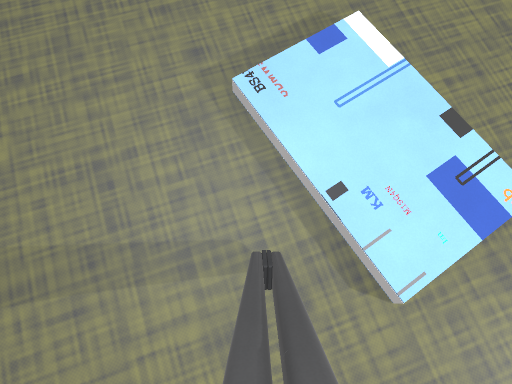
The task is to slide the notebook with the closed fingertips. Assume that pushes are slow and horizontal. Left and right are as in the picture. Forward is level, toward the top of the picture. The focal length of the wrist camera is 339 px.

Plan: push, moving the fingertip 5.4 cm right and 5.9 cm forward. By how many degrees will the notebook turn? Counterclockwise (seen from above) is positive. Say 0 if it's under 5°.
0

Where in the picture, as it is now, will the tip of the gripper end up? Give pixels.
[368, 146]

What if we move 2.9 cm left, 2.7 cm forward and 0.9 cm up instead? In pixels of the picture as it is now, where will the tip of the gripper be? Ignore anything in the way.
[202, 198]

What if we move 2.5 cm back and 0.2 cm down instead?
[266, 319]
